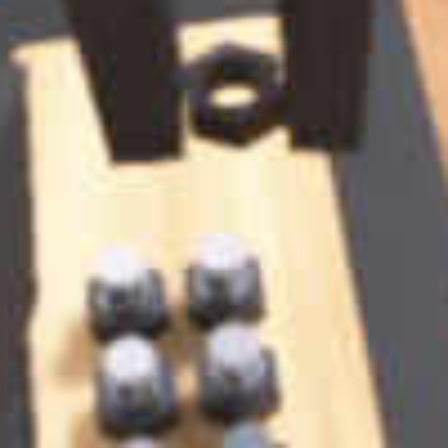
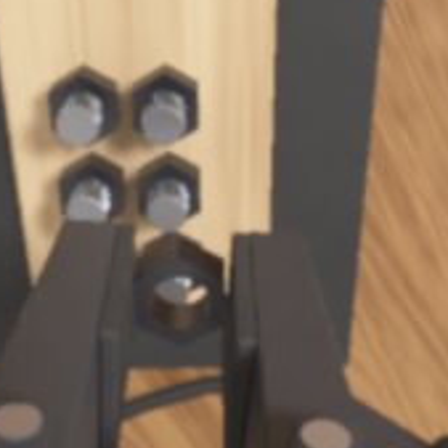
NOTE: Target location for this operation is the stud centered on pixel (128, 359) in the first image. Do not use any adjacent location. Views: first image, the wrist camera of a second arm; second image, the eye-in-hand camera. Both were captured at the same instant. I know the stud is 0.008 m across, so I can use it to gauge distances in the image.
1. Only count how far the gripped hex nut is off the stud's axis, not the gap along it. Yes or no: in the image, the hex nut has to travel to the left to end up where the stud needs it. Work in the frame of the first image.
Yes

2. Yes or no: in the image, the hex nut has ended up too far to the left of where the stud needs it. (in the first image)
No

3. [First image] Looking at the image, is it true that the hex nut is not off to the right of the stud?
No

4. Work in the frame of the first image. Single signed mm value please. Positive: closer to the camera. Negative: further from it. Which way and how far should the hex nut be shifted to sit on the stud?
9.5

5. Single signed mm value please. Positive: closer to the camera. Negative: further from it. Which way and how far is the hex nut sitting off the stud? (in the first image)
-9.5

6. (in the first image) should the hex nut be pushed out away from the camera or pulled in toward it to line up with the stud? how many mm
pulled in toward the camera, 9.5 mm
